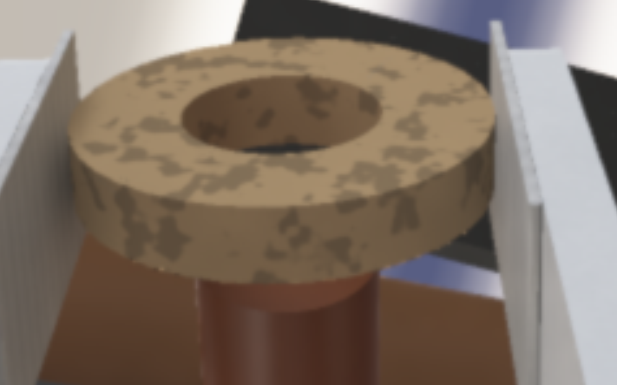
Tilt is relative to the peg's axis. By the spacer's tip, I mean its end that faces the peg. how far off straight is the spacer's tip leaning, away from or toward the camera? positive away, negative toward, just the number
-10°

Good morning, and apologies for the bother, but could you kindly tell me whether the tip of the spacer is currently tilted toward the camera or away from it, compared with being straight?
Toward

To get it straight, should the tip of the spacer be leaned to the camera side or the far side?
Lean it 10° to the far side.
